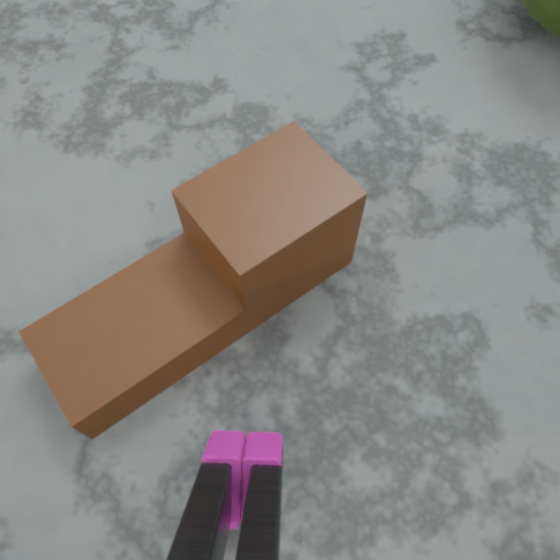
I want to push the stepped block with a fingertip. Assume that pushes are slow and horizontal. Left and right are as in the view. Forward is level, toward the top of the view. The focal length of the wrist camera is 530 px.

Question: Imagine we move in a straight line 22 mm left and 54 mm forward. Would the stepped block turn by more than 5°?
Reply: Yes

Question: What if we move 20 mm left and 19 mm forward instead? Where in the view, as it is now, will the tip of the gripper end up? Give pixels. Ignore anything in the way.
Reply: (174, 390)

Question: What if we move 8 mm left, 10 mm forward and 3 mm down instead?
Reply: (217, 425)
